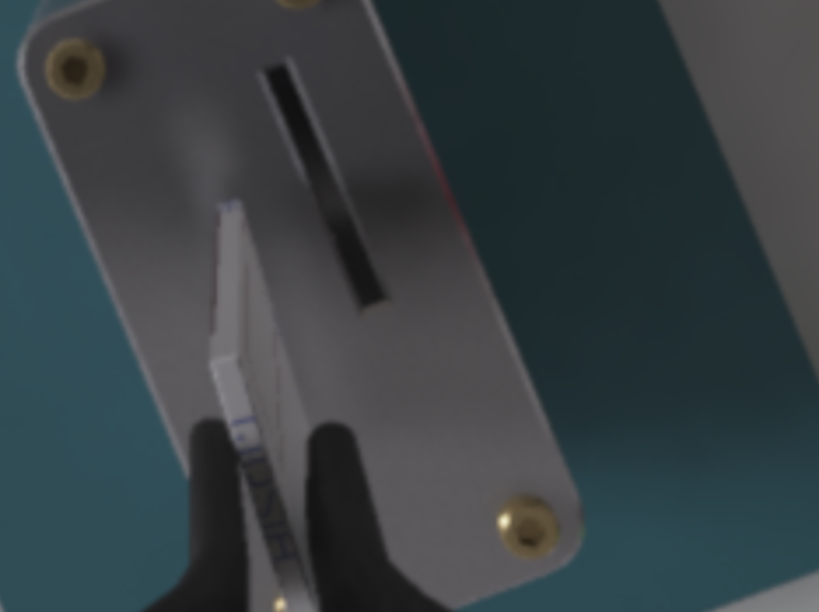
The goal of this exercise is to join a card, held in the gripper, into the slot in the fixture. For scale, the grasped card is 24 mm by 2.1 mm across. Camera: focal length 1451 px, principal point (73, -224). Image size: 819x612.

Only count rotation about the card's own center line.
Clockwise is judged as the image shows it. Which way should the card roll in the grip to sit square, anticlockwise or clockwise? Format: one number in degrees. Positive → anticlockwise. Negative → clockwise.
-17
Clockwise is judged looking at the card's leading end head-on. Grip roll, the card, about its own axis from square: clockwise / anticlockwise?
clockwise
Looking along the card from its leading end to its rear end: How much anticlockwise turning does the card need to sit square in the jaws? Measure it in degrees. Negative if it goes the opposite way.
+17
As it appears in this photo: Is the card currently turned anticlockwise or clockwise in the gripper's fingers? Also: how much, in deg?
anticlockwise, 17°
